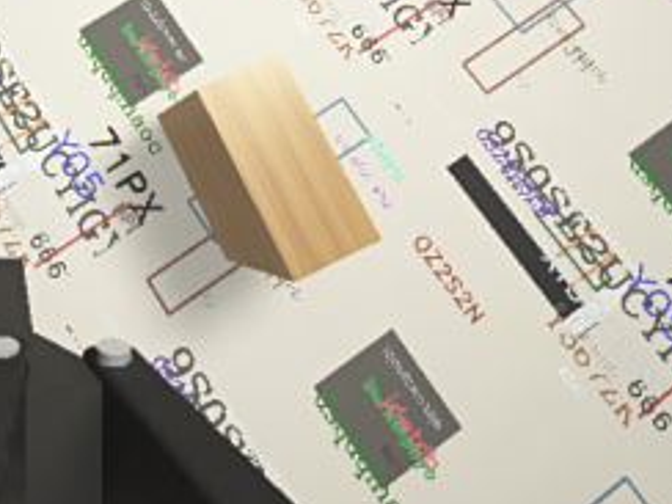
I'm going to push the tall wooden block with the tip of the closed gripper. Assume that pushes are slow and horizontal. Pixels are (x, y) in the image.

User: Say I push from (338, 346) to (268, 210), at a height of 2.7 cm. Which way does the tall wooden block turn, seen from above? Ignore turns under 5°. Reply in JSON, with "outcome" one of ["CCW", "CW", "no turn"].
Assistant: {"outcome": "no turn"}
